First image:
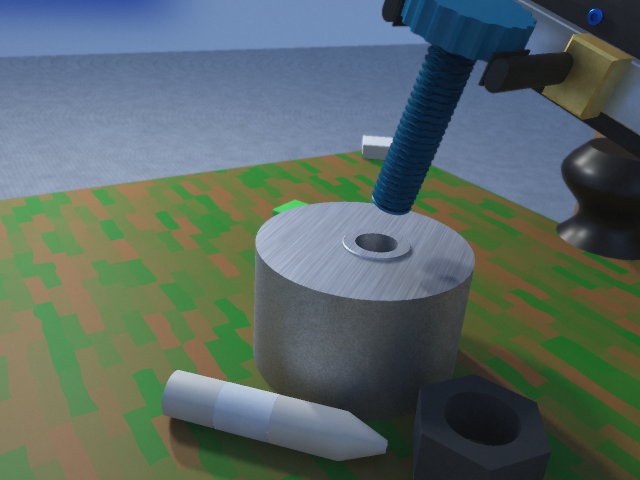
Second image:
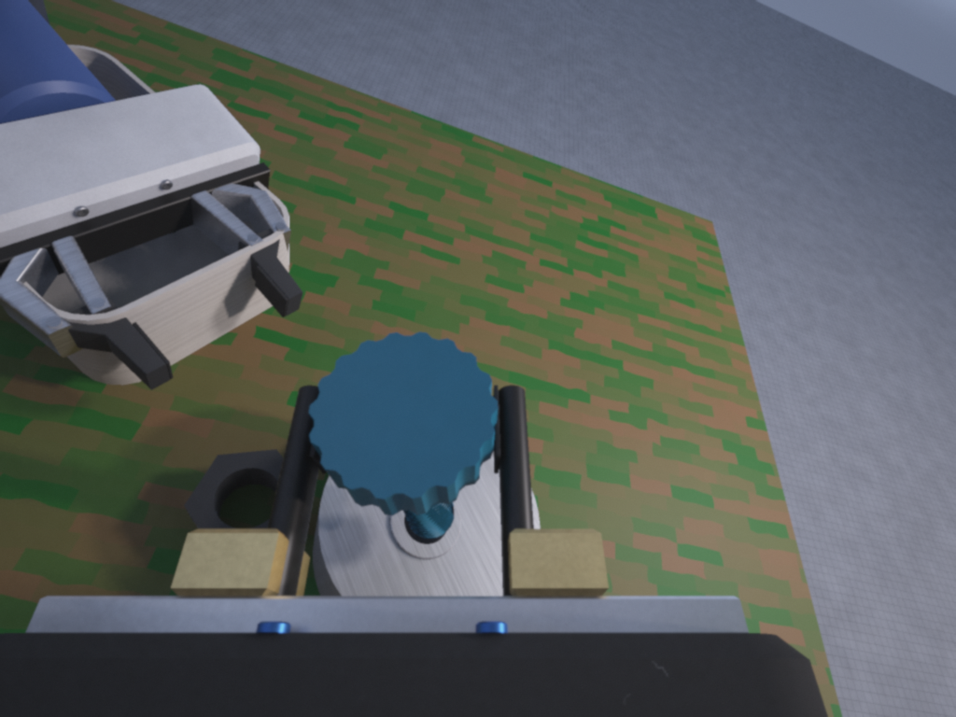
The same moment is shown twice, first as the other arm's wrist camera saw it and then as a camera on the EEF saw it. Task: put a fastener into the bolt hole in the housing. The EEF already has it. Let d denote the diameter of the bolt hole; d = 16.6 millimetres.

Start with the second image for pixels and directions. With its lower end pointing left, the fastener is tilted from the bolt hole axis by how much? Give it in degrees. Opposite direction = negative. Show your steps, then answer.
Lower end at x=431, y=515
50 mm back along its center line: x=416, y=456
If it were straight, that would be at x=476, y=460
The difference has a component of 58.5 px left
At about 3.89 px/mm, that's 58.5 / 3.89 = 15.0 mm
Its rear end leans asin(15.0 / 50) = 17° that way, so its lower end points right
Answer: -17
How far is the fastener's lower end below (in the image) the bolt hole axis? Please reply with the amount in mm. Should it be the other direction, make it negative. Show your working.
Lower end at x=431, y=515, bolt hole at x=426, y=520
Gap along the axis ≈ 16.6 mm
Pushed straight in, it lands at x=420, y=528
Its miss has a component of 7.8 px toward the bottom of the picture
Scale that way ≈ 2.8 px/mm
Offset = 7.8 / 2.8 = 2.8 mm
Answer: 2.8
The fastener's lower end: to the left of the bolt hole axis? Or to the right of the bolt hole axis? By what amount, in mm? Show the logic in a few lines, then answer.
Lower end at x=431, y=515, bolt hole at x=426, y=520
Gap along the axis ≈ 16.6 mm
Pushed straight in, it lands at x=420, y=528
Its miss has a component of 5.9 px left
Scale that way ≈ 2.71 px/mm
Offset = 5.9 / 2.71 = 2.2 mm
Answer: 2.2 mm left
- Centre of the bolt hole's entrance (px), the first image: x=376, y=242
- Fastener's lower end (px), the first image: x=390, y=202
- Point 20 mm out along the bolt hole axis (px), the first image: x=382, y=193
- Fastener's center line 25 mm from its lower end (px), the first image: x=414, y=146
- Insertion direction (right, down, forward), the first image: [-0.06, 0.90, 0.43]
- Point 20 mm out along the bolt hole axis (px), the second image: x=440, y=504
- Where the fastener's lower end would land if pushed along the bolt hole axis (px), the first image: x=385, y=242
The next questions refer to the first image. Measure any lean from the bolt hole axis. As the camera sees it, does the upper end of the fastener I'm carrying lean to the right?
Yes
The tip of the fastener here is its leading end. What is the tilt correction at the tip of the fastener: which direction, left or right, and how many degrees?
Right, 13°
